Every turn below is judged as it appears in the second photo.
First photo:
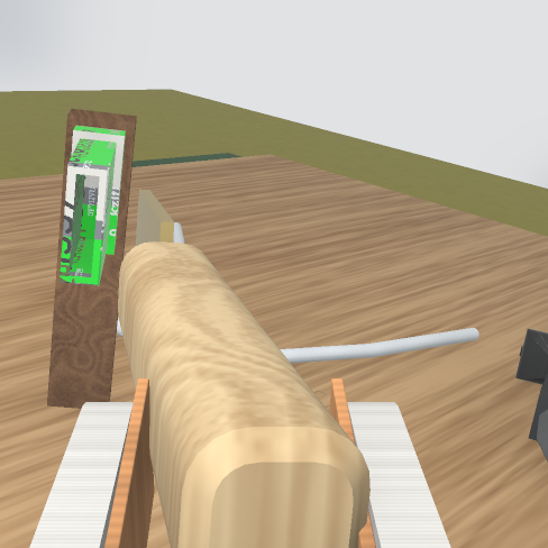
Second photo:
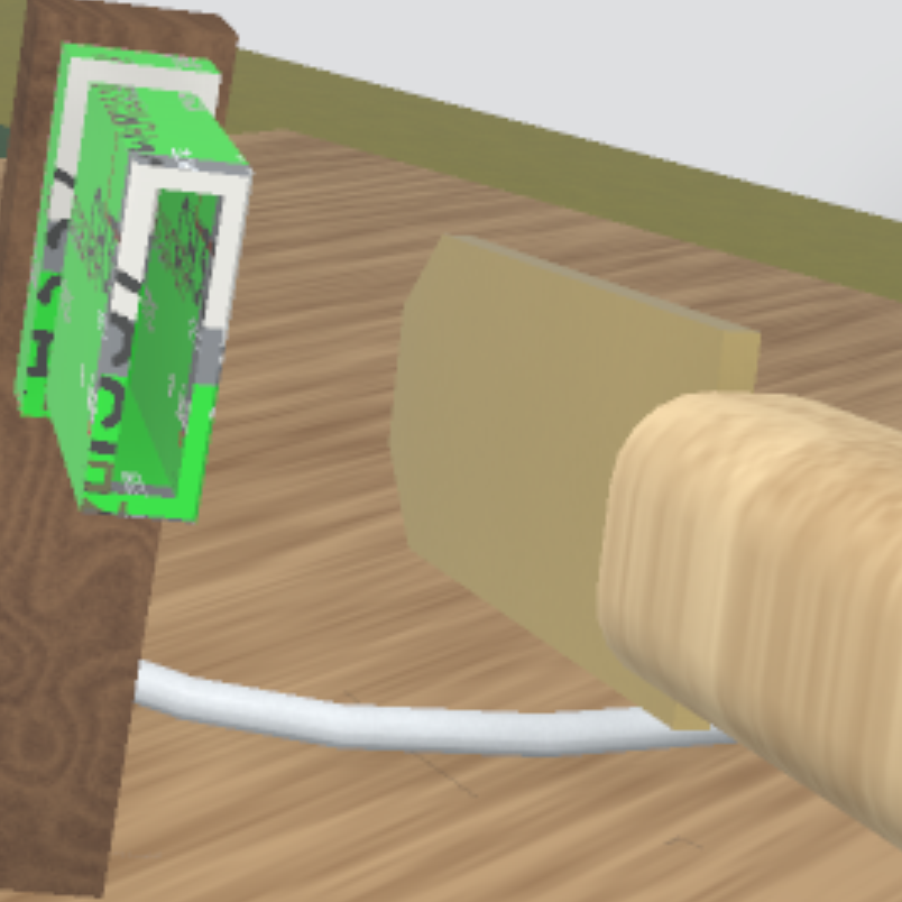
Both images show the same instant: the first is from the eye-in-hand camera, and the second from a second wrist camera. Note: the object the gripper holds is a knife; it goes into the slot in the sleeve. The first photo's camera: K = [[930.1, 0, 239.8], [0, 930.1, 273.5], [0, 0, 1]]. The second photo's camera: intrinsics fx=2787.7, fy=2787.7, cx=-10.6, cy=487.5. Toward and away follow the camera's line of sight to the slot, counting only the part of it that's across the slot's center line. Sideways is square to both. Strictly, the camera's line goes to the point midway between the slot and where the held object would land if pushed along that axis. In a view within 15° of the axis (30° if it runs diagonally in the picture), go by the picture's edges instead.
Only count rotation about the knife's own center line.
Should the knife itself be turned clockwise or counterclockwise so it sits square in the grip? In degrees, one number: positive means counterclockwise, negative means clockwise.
4
